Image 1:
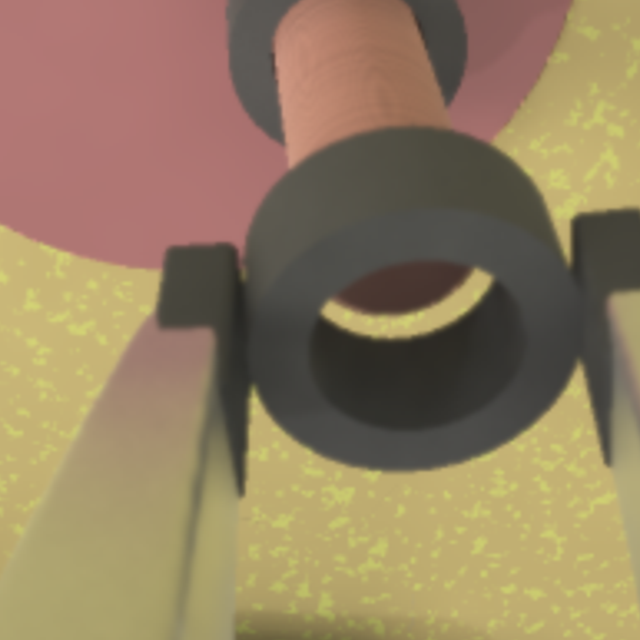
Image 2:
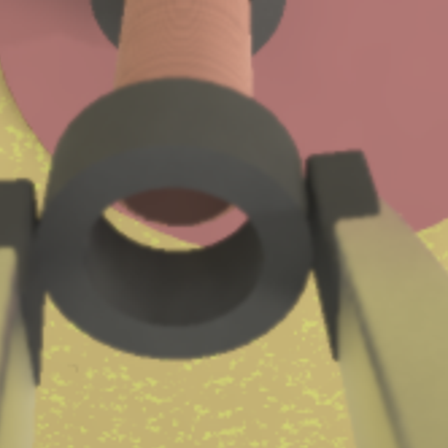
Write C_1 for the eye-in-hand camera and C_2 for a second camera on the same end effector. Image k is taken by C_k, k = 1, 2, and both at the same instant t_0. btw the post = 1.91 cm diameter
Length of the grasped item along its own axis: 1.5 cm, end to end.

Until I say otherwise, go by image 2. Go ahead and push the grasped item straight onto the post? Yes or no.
No. Swing the grasped item's rear end 2.7° further from the camera, pivoting on its leading end. Then guide it straight on.
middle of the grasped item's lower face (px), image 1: (399, 258)
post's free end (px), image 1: (395, 247)
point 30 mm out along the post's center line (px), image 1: (440, 431)
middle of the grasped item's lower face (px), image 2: (176, 185)
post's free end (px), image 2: (178, 175)
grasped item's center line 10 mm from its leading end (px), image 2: (174, 234)
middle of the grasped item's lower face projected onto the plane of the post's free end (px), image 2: (177, 174)
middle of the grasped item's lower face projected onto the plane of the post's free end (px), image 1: (396, 247)
